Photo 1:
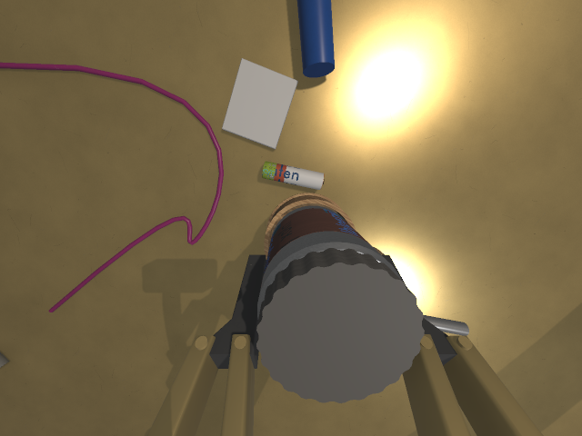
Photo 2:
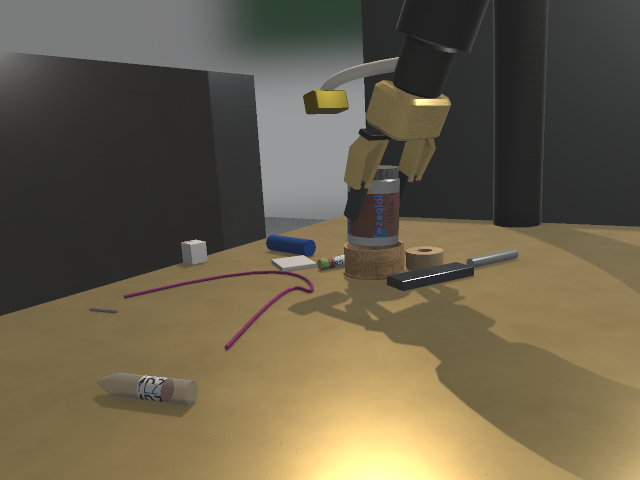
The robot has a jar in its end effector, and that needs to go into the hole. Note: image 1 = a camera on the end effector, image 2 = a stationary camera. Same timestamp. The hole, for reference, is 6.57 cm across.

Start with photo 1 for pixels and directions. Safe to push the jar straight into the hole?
Not yet. Swing the jar's tail end 3 deg closer to the camera, pivoting on its leading end. Then push it straight in.
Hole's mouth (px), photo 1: (310,245)
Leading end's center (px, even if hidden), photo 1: (311,244)
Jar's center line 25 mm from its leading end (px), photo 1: (315,259)
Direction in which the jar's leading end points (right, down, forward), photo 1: [-0.02, -0.24, 0.97]
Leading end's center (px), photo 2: (372,242)
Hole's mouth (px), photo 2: (373,244)
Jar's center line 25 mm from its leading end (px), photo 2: (372,221)
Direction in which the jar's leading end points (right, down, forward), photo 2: [0.01, 0.97, 0.22]
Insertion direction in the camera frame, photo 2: [0.05, 0.98, 0.20]
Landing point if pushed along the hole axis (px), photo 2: (372,244)
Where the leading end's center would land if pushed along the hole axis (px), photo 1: (311,243)
